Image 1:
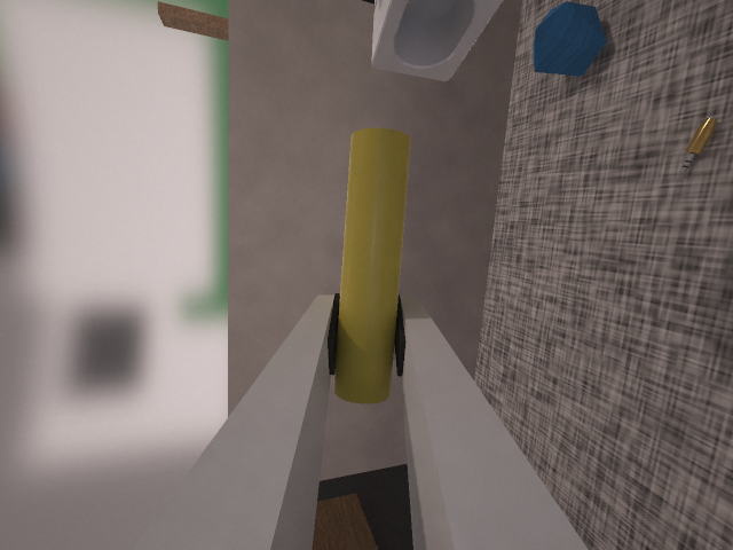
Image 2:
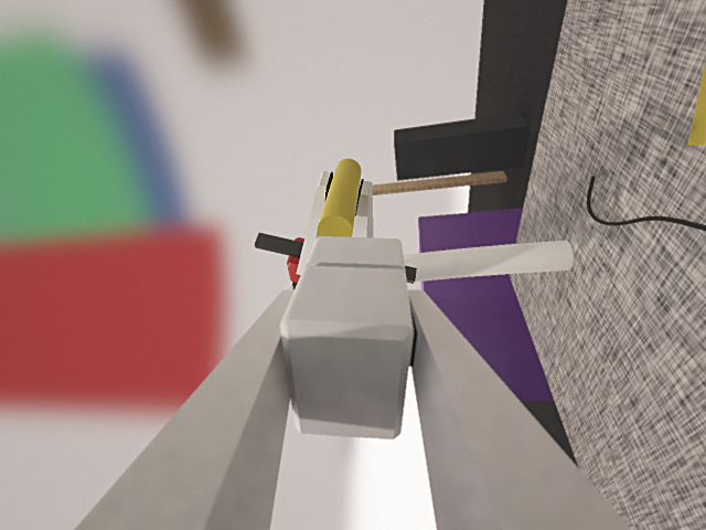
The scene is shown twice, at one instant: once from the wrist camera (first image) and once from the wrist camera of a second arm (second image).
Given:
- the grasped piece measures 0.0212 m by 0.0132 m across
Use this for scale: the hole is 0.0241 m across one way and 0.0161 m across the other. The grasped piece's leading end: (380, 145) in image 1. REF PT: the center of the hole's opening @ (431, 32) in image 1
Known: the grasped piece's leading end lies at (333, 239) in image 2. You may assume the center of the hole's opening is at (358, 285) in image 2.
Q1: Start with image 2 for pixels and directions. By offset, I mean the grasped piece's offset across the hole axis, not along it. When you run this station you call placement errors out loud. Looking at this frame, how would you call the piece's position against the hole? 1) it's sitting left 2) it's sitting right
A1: 1
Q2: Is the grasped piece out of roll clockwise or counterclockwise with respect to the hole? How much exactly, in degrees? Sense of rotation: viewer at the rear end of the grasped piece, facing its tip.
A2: Counterclockwise, 11°
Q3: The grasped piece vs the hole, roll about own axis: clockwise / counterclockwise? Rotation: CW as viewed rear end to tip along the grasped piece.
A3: Counterclockwise
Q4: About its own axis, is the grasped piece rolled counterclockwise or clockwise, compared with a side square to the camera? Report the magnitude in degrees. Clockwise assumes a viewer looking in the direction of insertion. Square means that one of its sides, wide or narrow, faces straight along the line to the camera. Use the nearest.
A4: Clockwise, 2°
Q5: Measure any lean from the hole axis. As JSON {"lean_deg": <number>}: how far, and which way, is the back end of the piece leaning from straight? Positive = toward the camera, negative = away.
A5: {"lean_deg": 9}
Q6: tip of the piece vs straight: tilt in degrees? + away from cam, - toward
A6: +9°
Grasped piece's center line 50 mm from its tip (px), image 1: (364, 356)
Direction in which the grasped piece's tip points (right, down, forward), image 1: [0.07, -0.99, -0.07]
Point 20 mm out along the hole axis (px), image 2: (361, 254)
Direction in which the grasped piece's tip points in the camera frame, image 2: [-0.08, 0.62, -0.78]
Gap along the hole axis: 29.5 mm
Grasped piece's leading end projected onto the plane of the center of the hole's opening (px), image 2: (320, 281)
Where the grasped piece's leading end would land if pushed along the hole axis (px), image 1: (385, 26)
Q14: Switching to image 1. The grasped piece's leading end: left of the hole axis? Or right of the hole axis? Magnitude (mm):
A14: Left, 11.0 mm
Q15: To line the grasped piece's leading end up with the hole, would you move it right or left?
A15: Right
